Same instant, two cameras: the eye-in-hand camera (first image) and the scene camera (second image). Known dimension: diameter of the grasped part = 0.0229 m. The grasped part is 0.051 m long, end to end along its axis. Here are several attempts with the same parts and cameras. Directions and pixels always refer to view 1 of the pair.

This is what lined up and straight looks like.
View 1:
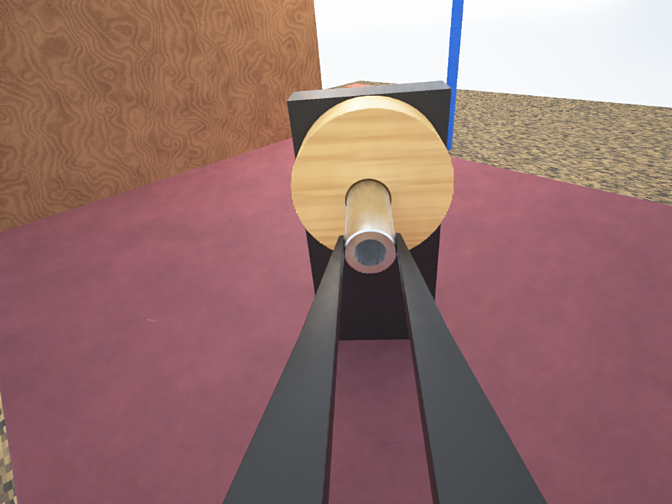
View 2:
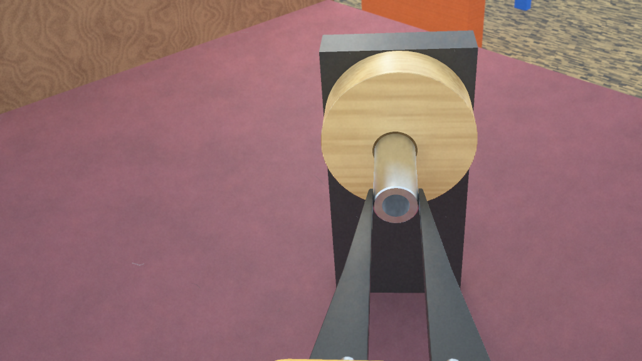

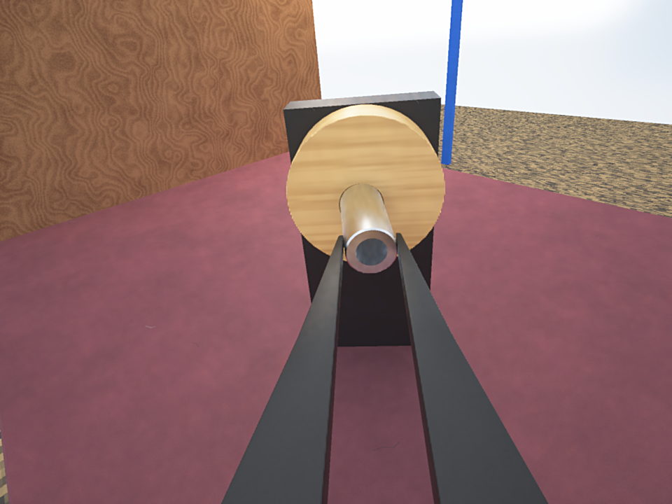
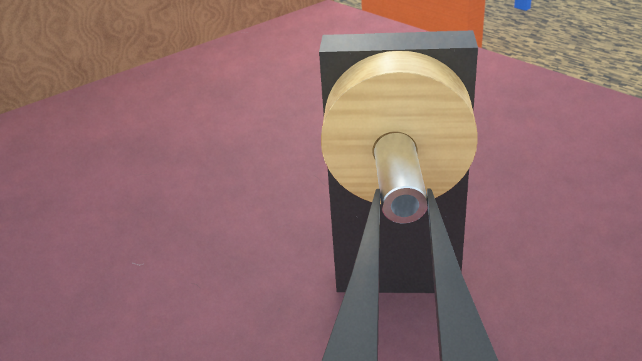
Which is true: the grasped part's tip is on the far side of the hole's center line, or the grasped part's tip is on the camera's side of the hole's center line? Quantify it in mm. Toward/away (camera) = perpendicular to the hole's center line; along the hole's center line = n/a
camera's side, 3 mm
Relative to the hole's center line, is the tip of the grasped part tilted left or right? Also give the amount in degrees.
left, 5°
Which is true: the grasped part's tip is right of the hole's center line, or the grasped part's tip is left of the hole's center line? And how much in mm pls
0 mm
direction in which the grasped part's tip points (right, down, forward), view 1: [-0.03, -0.51, 0.86]
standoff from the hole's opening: 4 mm

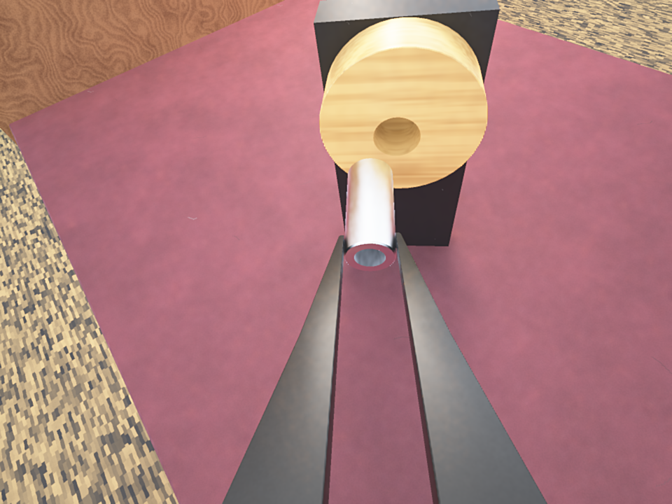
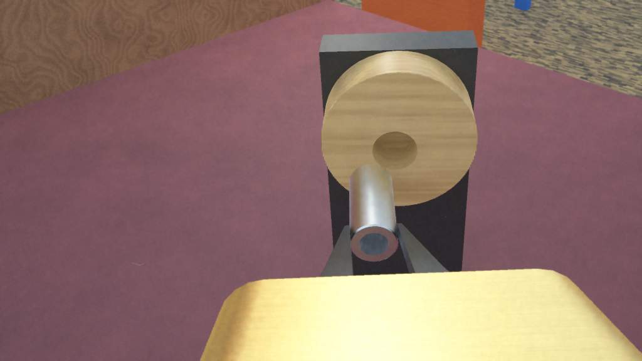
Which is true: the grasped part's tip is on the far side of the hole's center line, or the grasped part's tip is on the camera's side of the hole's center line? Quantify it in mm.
far side, 4 mm
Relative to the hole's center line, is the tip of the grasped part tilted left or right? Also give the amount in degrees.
left, 3°
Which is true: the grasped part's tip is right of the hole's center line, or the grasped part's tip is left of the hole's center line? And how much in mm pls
left, 13 mm
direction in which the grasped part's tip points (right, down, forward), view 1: [0.05, -0.81, 0.58]
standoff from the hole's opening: 25 mm

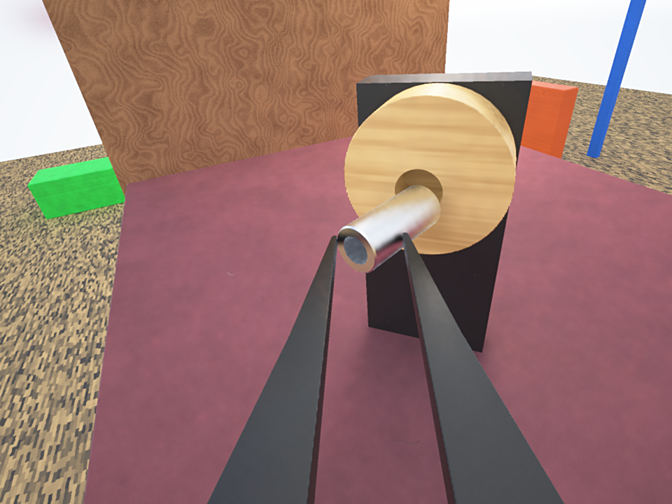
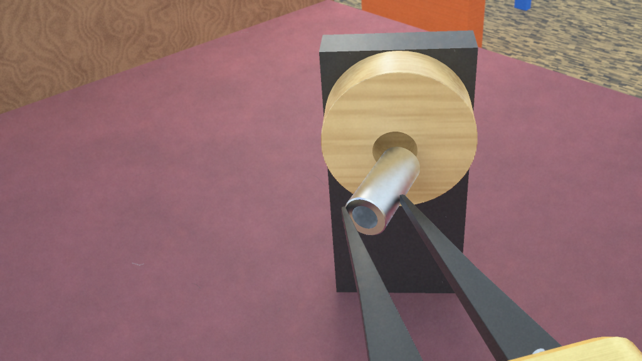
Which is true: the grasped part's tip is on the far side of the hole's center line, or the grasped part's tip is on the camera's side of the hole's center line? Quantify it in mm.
far side, 3 mm
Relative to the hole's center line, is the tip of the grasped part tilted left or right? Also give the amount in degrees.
right, 19°
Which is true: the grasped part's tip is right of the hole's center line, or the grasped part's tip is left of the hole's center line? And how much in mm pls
right, 4 mm
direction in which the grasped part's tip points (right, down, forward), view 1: [0.68, -0.44, 0.58]
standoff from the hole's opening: 7 mm

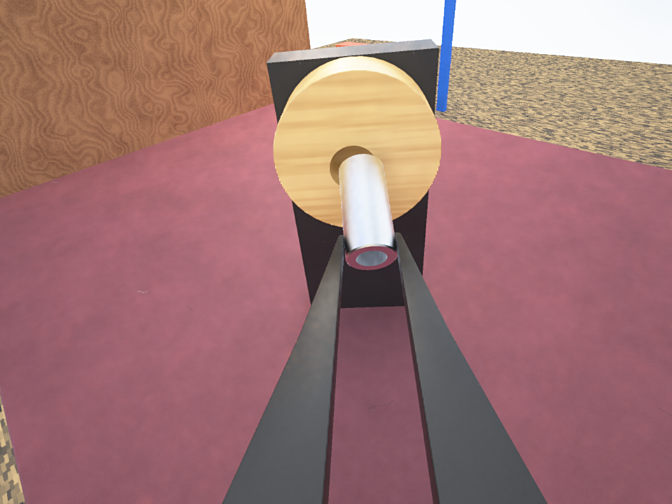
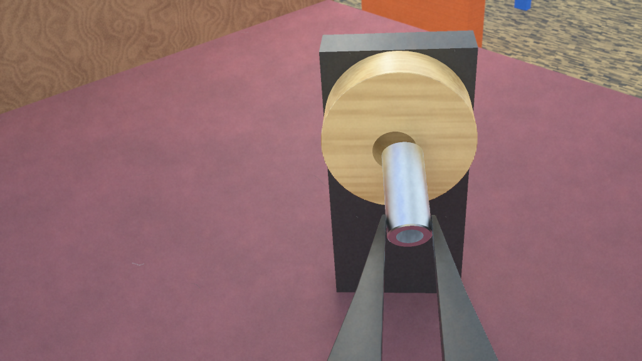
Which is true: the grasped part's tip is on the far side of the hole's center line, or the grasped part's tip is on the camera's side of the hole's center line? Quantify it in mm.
camera's side, 3 mm
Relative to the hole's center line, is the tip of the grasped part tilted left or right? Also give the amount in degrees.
left, 4°
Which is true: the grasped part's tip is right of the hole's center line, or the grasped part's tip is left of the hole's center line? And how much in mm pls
right, 4 mm
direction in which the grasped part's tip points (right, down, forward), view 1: [-0.06, -0.86, 0.51]
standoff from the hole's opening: 8 mm
